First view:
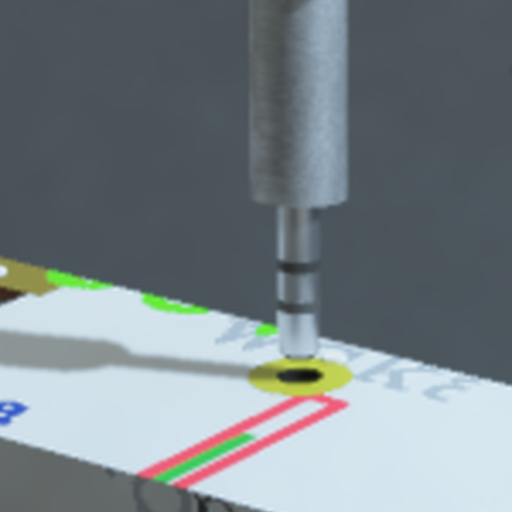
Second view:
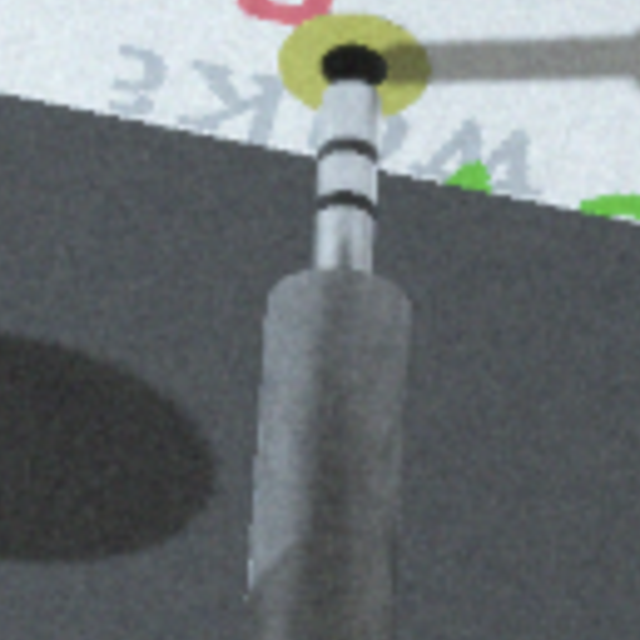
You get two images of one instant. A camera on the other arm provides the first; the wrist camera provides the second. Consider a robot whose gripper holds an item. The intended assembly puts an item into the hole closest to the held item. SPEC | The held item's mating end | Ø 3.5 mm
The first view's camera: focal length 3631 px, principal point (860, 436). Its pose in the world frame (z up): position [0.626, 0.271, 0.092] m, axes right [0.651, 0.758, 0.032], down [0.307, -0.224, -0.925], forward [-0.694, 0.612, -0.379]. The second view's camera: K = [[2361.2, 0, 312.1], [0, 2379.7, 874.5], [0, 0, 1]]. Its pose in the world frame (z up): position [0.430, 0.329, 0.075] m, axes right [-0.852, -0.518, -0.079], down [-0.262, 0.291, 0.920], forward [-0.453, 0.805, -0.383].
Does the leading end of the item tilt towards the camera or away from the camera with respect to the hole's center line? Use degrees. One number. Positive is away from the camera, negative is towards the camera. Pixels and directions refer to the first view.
-5
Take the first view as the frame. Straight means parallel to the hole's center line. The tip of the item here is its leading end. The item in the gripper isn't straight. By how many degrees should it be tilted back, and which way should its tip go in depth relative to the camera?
5°, tip away from the camera
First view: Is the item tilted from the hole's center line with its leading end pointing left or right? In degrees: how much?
1° left
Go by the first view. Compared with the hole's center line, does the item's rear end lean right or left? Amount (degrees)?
1° right
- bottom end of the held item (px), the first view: (299, 356)
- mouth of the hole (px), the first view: (300, 376)
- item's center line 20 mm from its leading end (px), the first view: (298, 126)
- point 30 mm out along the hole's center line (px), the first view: (290, 37)
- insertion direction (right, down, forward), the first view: [-0.03, 0.92, 0.38]
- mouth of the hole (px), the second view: (354, 67)
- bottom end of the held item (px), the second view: (352, 92)
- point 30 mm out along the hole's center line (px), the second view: (313, 512)
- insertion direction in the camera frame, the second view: [0.08, -0.92, 0.38]
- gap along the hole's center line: 0.0018 m
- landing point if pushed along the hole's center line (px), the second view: (354, 67)
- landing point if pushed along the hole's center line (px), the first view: (299, 376)
